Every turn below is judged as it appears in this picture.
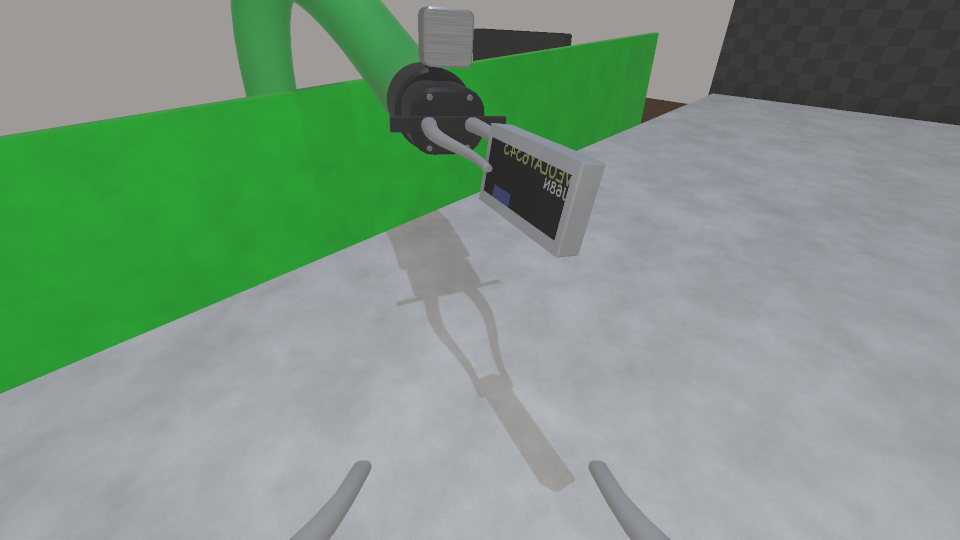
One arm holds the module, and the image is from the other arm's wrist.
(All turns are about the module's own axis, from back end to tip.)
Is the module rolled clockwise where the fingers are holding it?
yes
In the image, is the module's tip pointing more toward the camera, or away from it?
toward
